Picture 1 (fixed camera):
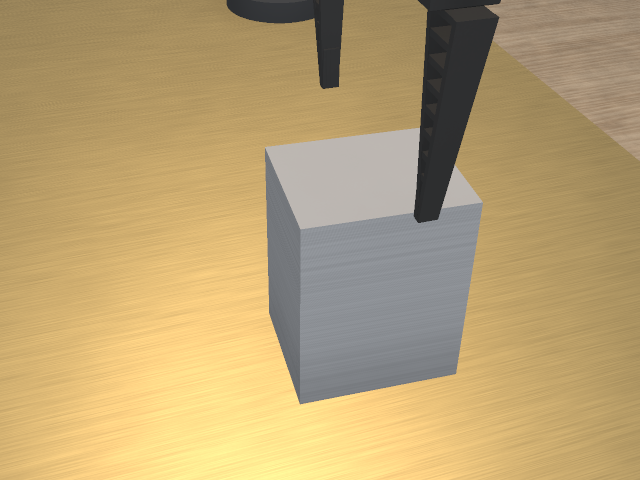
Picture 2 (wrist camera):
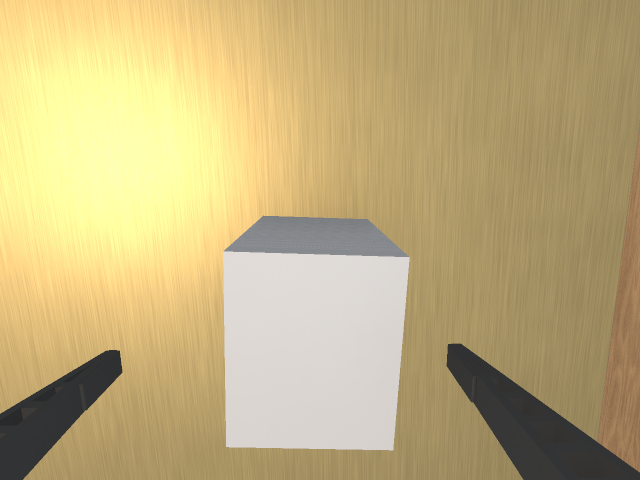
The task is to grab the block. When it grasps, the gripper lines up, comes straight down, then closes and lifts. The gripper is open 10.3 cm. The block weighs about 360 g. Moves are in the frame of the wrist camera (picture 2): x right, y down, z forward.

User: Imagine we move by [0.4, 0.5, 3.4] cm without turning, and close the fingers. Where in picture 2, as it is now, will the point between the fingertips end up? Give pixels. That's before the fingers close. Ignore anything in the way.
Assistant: [301, 342]

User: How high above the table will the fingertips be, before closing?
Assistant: 6.8 cm

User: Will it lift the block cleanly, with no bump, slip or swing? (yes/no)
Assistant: yes

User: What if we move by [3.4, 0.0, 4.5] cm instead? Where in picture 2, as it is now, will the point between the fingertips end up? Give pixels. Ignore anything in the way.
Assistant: [372, 324]

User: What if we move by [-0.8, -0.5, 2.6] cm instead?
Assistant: [270, 322]
